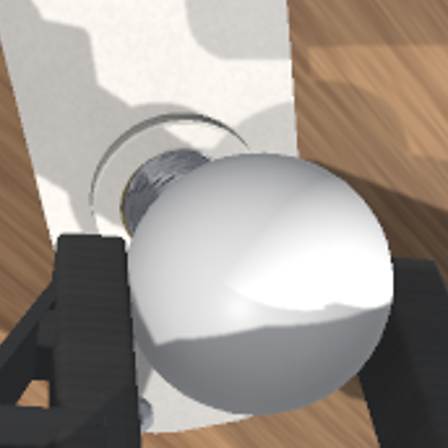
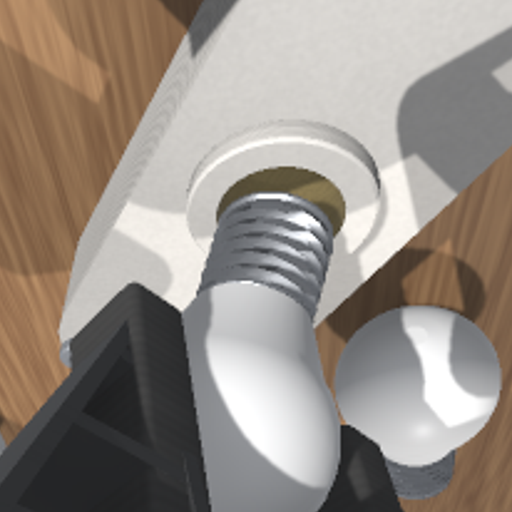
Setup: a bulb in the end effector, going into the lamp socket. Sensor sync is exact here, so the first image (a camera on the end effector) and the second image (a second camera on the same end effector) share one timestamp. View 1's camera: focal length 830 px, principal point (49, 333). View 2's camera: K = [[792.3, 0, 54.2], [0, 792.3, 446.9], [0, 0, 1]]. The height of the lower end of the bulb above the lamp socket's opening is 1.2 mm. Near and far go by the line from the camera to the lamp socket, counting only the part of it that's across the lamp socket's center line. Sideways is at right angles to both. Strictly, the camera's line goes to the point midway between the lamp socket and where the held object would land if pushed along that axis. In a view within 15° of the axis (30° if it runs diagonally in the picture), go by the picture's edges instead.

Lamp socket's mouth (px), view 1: (177, 205)
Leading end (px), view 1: (176, 202)
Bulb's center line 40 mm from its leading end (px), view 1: (294, 329)
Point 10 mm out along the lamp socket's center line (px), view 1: (190, 239)
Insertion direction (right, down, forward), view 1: [-0.02, -0.54, 0.84]
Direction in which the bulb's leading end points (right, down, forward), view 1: [-0.11, -0.41, 0.90]
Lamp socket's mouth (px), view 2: (279, 216)
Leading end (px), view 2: (276, 230)
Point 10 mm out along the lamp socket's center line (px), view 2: (276, 280)
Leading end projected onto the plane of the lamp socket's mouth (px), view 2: (276, 223)
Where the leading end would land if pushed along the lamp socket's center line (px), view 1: (174, 198)

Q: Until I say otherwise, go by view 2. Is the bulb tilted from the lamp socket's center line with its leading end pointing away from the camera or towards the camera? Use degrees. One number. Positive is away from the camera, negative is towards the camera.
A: -2

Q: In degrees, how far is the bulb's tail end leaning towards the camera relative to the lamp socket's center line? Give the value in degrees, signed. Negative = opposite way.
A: -2

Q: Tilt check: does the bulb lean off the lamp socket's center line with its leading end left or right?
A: Right

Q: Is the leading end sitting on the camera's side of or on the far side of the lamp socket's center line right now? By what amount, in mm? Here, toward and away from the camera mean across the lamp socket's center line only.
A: Far side, 1.1 mm

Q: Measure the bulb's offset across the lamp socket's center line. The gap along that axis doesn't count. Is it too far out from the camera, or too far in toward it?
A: Too far out from the camera, 1.1 mm.

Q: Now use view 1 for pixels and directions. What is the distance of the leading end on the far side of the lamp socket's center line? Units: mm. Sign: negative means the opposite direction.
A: -1.1
